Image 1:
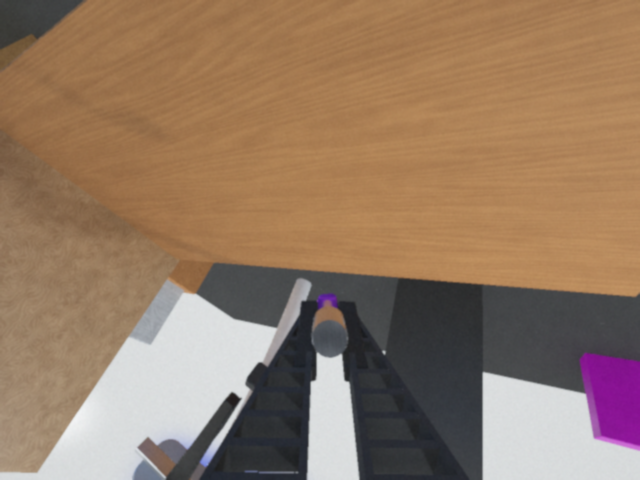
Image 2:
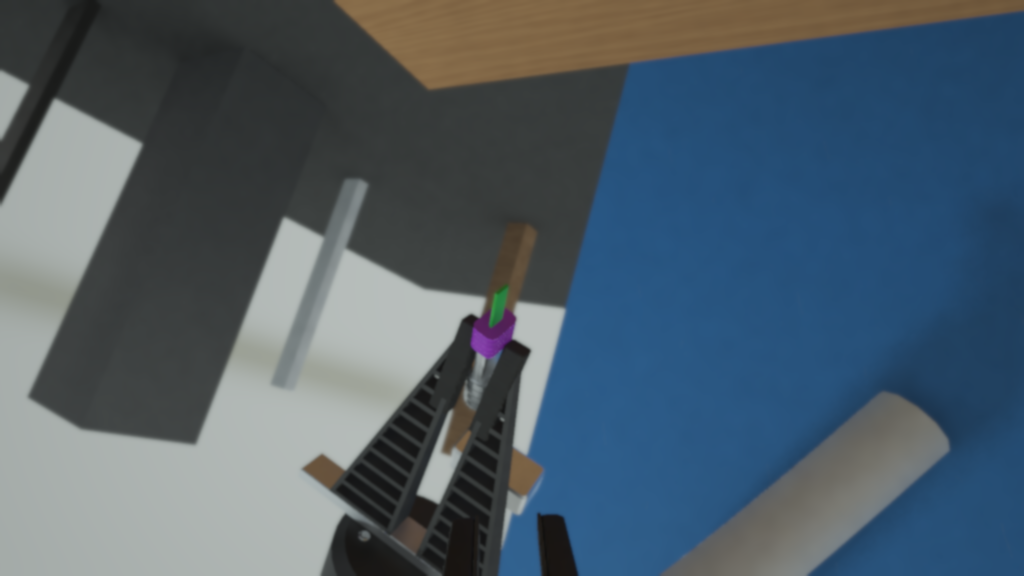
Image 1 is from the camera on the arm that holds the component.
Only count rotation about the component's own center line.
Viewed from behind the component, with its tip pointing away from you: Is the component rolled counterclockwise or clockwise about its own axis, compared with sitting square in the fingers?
Counterclockwise
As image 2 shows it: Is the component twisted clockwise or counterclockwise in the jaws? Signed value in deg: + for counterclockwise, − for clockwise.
-7
